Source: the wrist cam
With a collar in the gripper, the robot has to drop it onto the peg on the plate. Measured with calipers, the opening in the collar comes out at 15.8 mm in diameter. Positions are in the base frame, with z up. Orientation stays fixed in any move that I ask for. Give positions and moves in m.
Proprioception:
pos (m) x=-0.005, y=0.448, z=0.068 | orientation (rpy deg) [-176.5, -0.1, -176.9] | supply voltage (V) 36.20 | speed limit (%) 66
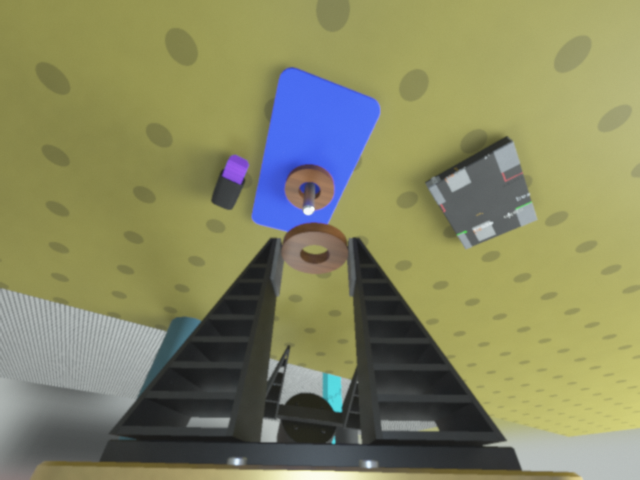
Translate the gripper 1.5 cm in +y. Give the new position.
x=-0.005, y=0.463, z=0.068
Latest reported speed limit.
66%
